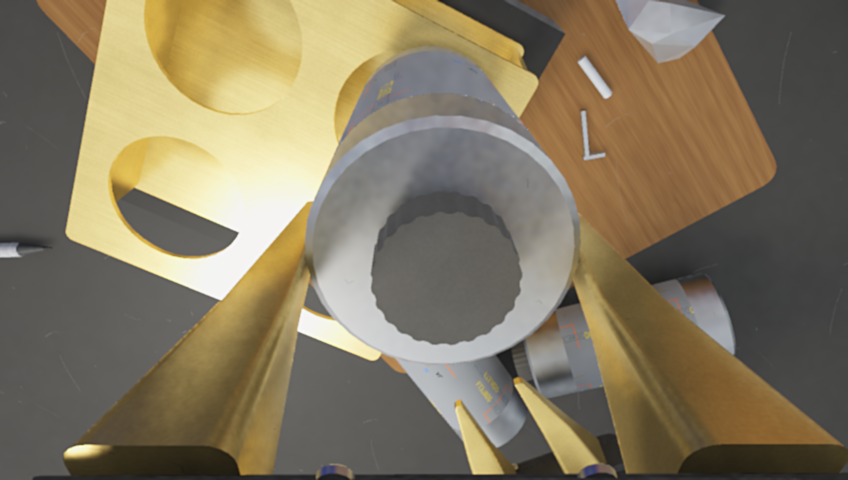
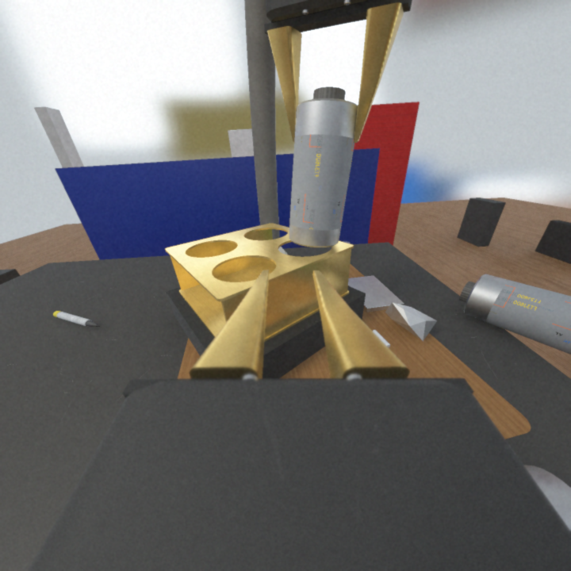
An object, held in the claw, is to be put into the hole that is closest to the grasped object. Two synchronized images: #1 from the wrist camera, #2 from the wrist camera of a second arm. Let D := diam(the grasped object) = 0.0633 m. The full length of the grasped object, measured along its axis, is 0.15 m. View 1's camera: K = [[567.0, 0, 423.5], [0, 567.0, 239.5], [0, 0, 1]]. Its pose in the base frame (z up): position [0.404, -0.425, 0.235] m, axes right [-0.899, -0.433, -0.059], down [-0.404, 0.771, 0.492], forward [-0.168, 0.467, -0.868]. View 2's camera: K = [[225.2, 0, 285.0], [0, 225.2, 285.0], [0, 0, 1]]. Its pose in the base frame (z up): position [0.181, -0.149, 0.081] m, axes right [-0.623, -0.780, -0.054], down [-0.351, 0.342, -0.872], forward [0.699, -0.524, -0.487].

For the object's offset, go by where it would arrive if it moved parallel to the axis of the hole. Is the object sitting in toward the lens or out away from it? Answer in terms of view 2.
out
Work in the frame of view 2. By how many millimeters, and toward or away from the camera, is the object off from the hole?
2 mm away from the camera.
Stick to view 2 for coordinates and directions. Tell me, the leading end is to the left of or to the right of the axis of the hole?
Right
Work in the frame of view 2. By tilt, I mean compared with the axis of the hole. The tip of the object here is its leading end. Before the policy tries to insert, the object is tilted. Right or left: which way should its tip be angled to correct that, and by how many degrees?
Right, 6 degrees
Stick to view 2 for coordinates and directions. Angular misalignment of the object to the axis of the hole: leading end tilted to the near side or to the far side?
Near side
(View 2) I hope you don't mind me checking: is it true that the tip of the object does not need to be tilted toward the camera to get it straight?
Yes
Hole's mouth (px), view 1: (408,126)
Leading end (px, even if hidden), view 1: (428,119)
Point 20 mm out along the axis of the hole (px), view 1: (404,141)
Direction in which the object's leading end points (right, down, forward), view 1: [-0.02, -0.42, 0.91]
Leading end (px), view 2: (313,240)
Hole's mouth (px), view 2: (304,246)
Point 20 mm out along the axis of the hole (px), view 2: (304,231)
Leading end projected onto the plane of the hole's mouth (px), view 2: (313,245)
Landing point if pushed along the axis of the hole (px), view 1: (429,115)
